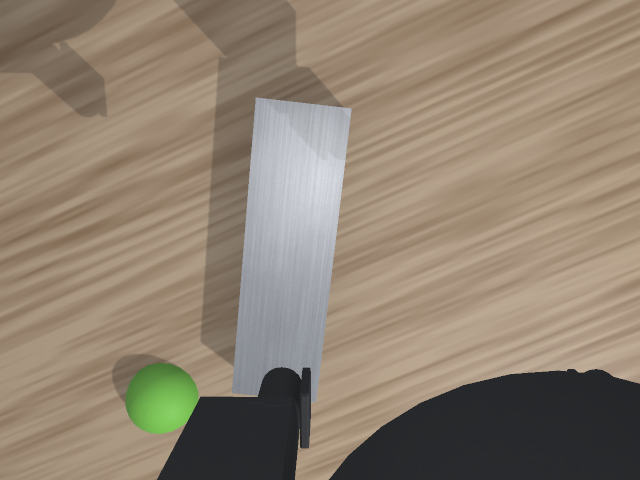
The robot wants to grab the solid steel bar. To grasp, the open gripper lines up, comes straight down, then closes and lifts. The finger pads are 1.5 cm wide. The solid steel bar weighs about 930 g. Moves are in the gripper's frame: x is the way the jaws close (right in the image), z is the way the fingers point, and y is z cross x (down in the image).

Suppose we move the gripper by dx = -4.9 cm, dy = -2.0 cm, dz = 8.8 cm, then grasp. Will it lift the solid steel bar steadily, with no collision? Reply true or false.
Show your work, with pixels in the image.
Open fingertips: (213, 255) and (364, 255)
Their height above the table: 1.0 cm
Way in: clear.
The fingers overlap it by 1.1 cm from their tips.
Width at the pads: 4.2 cm
Once gripped, the pads press on it about 5° from head-on.
Weight: about 930 g
Center of mass: (289, 254), 0.1 cm horizontally from the middle of where it's gripped
The pads can hold that.
Answer: true
